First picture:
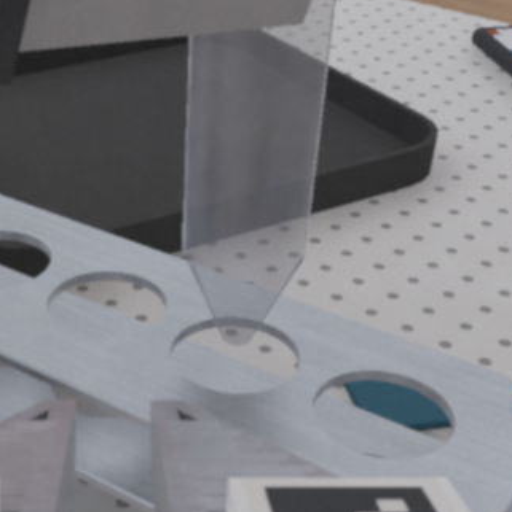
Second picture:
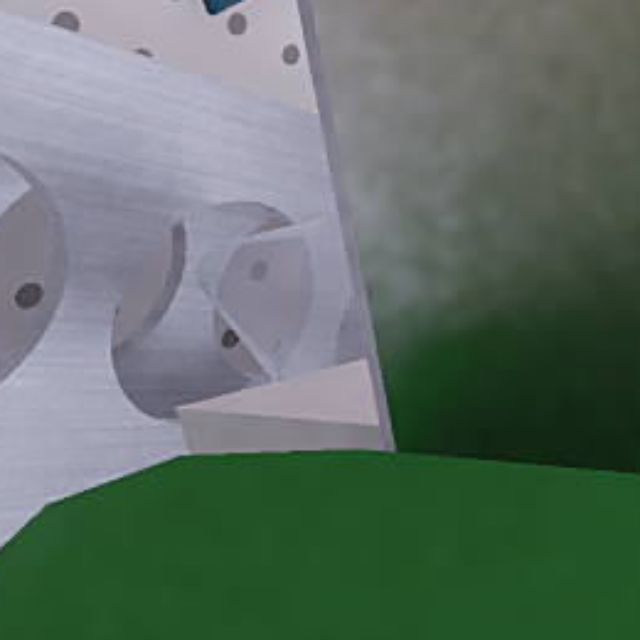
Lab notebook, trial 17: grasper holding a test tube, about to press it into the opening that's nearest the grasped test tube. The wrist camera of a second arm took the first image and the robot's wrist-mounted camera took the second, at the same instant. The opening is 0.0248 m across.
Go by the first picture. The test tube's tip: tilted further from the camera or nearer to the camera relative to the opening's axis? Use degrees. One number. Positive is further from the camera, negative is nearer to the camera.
1
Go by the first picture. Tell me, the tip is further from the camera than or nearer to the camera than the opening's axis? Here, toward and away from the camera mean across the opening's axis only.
Further
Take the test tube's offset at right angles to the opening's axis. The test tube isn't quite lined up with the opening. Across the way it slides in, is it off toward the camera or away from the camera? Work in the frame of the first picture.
away
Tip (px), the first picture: [236, 337]
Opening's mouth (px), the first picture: [234, 353]
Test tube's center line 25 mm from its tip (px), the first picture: [245, 224]
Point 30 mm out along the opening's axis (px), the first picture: [246, 214]
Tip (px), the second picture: [219, 268]
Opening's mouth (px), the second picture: [222, 311]
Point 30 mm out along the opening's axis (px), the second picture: [447, 379]
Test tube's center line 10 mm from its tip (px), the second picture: [290, 289]
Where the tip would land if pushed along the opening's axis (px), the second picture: [218, 267]
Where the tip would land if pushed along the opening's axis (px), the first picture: [236, 337]
